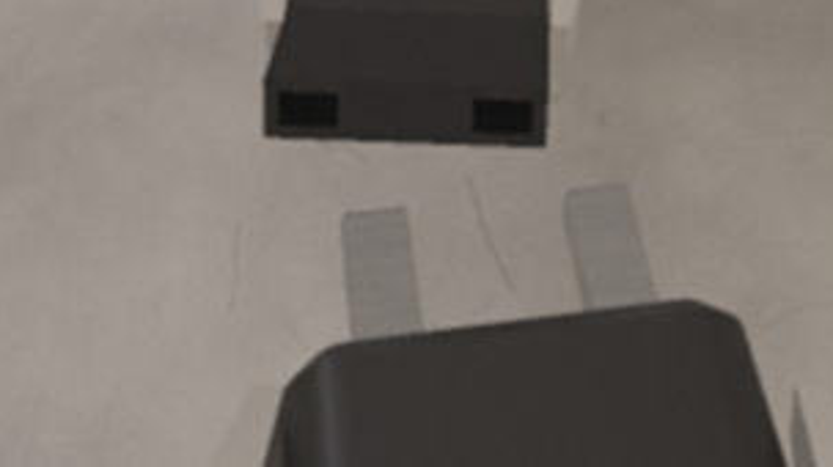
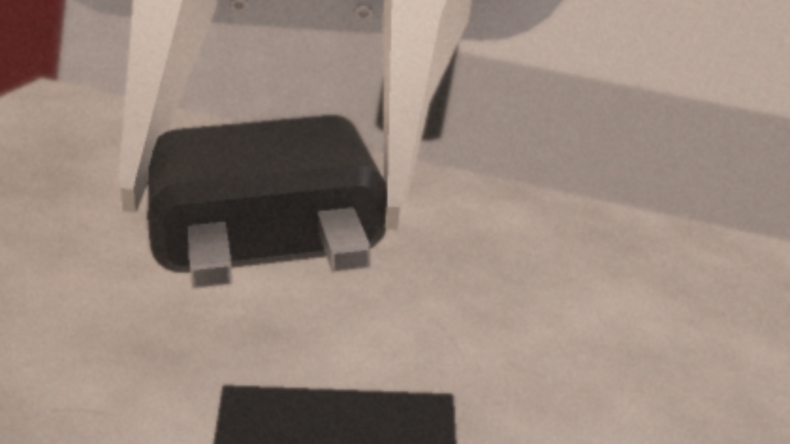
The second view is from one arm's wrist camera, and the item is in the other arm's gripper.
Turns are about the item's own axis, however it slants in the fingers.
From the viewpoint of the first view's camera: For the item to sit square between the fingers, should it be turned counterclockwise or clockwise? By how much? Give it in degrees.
counterclockwise, 6°
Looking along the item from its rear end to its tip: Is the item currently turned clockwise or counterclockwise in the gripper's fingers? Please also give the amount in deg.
clockwise, 6°
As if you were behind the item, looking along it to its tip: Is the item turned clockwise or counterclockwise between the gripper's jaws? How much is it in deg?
clockwise, 6°
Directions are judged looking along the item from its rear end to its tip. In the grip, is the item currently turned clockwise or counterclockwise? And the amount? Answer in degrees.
clockwise, 6°
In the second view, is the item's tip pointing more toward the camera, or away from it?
toward
